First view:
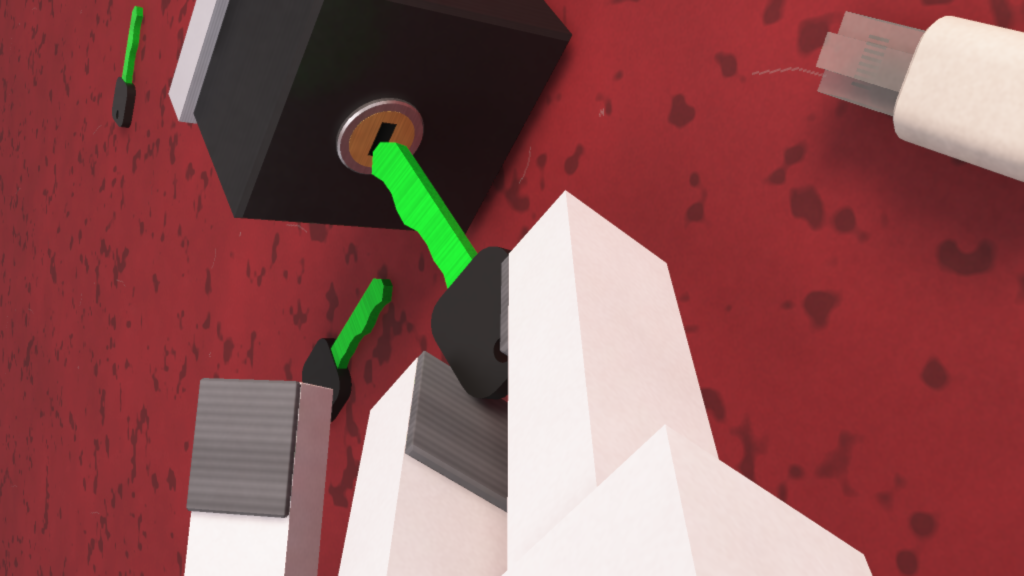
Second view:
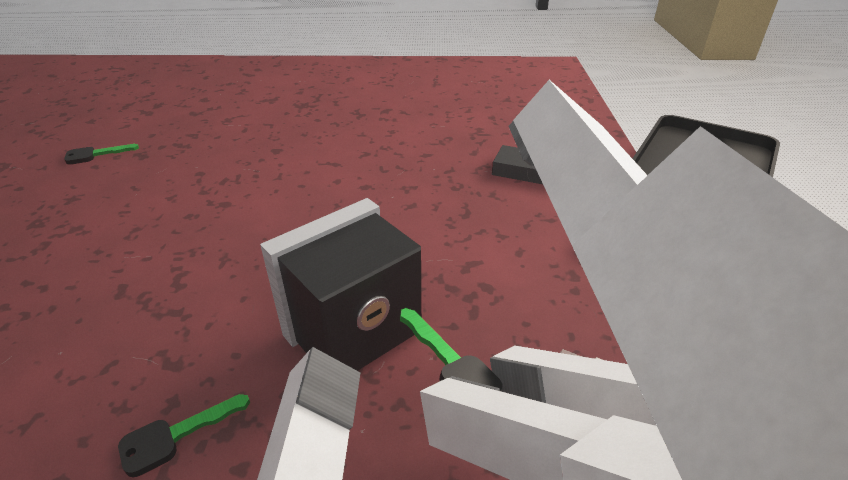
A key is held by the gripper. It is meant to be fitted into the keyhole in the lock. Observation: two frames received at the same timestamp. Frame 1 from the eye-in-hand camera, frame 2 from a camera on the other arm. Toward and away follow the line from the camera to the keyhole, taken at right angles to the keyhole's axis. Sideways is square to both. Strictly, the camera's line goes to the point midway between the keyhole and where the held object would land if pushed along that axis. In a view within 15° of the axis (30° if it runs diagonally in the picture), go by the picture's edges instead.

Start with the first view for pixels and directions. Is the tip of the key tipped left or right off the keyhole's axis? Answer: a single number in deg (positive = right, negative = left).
-3
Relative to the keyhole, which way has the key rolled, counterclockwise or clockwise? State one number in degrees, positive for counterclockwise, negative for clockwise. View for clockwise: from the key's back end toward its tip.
-14
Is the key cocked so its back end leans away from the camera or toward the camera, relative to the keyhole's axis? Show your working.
If it were straight, the key would be seen about 43° from end-on
It's seen about 48° from end-on
Its back end leans 48 - 43 = 5° away from the camera, so its tip points toward the camera
Answer: away
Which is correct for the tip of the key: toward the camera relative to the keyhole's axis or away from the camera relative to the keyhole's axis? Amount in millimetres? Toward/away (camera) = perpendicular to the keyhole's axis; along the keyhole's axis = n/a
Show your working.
The first view: tip at [382, 149], keyhole at [382, 139]
The second view: tip at [403, 311], keyhole at [374, 314]
Let g be the gap along the axis, d the offset away from the first view's camera, and s the offset to the right in the first view
s ≈ -0.9 mm
In the first view it looks 1.5 mm out along the axis: 0.68 g + 0.73 d = 1.5
In the second view it looks -9.2 mm across the axis (down is positive): 0.96 d - 0.29 s = -9.2
Solving: g = 12.8 mm, d = -9.9 mm
Answer: toward, 9.9 mm
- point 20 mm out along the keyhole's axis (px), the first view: [419, 205]
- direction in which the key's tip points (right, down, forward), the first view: [-0.47, -0.71, 0.52]
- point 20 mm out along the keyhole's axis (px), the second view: [402, 340]
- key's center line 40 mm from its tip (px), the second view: [465, 376]
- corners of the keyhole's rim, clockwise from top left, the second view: [366, 316], [381, 307], [381, 312], [367, 321]
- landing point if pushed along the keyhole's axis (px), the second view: [385, 295]
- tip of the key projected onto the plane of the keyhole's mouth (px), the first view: [358, 107]
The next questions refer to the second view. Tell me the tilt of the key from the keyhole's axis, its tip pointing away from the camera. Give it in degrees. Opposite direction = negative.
-4
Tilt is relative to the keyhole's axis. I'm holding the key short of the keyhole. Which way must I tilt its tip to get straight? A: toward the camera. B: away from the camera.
B
